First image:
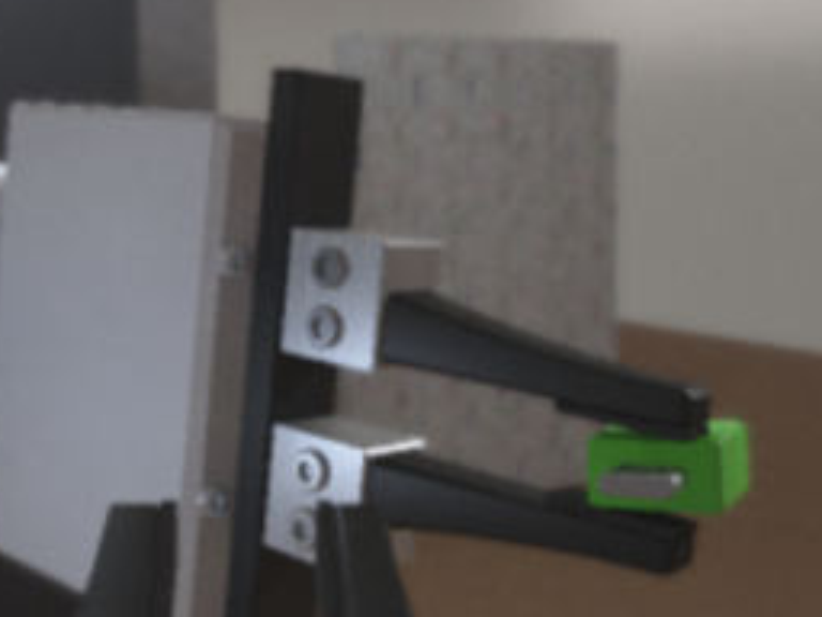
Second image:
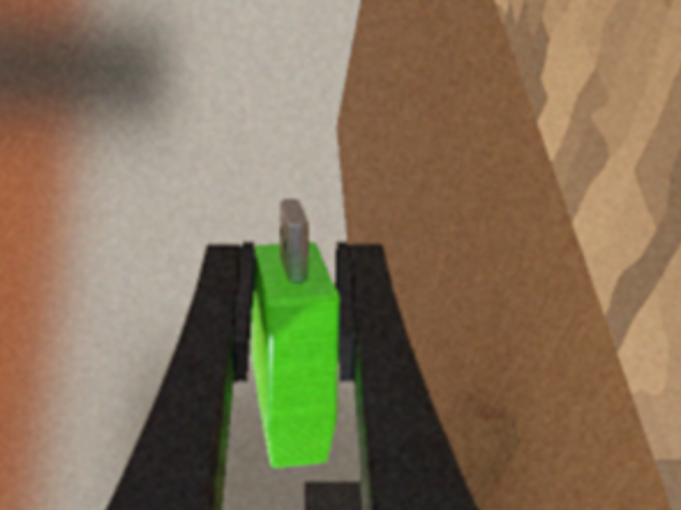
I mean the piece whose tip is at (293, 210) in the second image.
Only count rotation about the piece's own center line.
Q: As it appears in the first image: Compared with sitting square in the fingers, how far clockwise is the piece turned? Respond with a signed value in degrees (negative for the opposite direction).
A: -9
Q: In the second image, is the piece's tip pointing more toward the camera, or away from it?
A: Toward
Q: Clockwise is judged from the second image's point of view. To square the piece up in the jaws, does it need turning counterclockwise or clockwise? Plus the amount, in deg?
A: 9° clockwise
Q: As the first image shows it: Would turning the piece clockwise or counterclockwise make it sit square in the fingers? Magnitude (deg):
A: 9° clockwise
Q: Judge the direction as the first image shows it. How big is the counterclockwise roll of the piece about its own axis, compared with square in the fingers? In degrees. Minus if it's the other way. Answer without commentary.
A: 9
